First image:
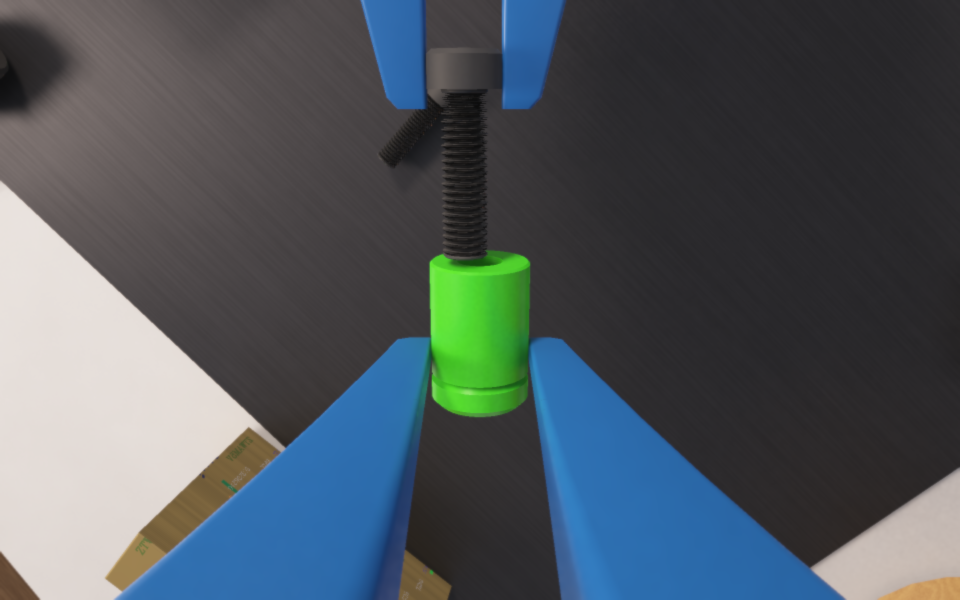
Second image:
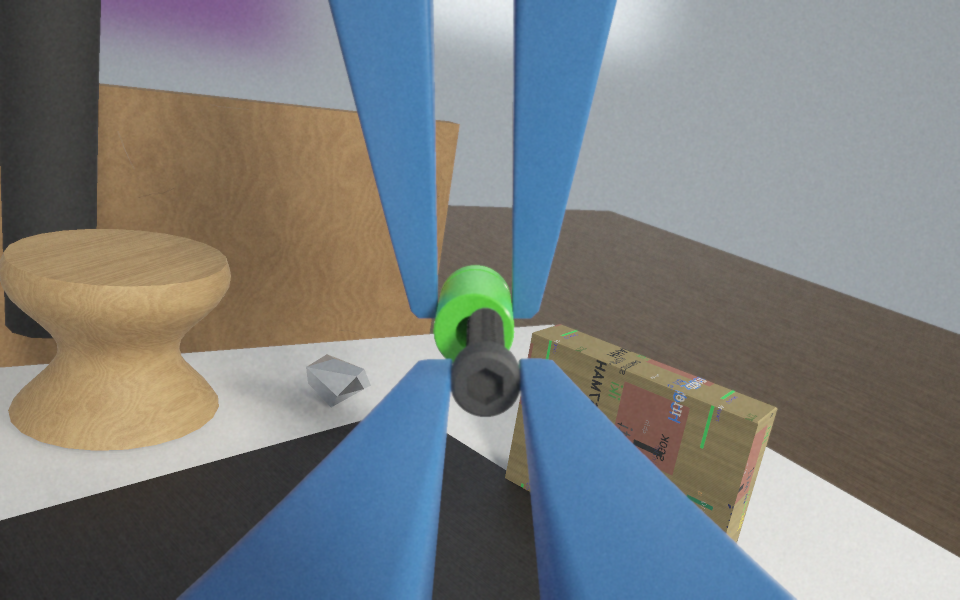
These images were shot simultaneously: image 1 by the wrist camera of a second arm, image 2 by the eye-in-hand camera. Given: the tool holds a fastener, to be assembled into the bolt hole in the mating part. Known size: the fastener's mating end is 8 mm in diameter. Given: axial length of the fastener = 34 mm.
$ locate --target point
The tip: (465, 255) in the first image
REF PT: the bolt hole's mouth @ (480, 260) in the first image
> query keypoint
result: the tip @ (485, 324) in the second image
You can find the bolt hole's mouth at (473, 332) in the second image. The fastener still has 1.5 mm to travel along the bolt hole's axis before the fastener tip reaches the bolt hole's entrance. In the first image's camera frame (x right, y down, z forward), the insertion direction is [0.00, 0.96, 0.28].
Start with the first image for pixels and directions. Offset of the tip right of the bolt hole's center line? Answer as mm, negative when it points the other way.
-2.6
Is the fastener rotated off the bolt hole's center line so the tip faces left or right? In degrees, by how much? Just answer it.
0 degrees
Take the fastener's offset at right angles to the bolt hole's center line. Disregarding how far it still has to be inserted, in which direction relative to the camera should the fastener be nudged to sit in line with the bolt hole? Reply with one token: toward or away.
away
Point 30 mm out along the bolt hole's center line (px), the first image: (480, 85)
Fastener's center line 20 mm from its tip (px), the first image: (464, 138)
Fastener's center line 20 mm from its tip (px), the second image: (485, 357)
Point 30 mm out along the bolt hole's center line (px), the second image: (471, 387)
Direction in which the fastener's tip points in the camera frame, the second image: [0.01, -0.29, 0.96]
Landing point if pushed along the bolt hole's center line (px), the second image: (485, 321)
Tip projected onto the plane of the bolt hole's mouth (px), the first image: (465, 264)
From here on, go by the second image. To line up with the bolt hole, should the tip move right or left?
Left
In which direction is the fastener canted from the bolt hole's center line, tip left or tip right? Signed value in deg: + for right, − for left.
0
